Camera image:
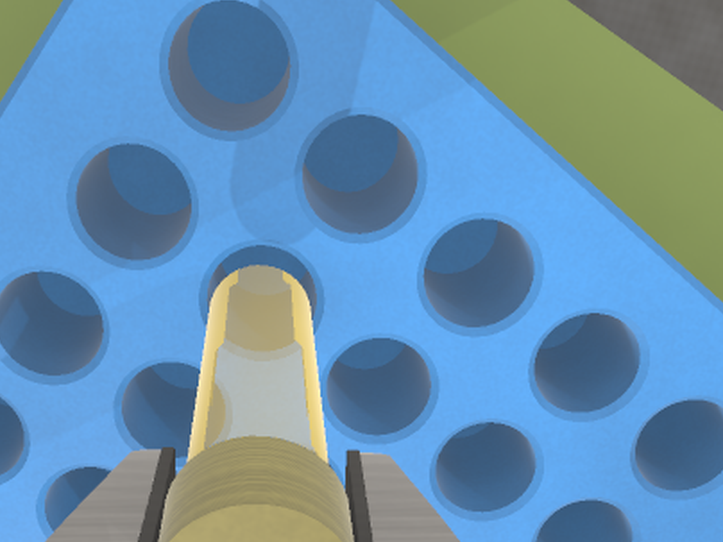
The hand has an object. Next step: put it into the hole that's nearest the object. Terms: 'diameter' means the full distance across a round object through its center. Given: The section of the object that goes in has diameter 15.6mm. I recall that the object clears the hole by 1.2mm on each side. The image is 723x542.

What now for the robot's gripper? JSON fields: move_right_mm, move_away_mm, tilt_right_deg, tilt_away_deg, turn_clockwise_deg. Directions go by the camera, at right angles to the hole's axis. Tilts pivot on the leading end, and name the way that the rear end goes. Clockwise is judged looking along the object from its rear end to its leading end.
{"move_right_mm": 0.1, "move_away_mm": 1.4, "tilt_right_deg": -1, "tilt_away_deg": -1, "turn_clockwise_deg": 0}
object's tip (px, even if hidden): (260, 312)
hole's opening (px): (261, 302)
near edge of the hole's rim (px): (265, 247)
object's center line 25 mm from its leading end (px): (259, 375)
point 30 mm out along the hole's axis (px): (257, 368)
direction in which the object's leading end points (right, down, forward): [-0.03, -0.49, 0.87]
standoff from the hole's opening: 9.7 mm
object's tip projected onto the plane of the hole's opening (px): (261, 294)
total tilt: 2 degrees
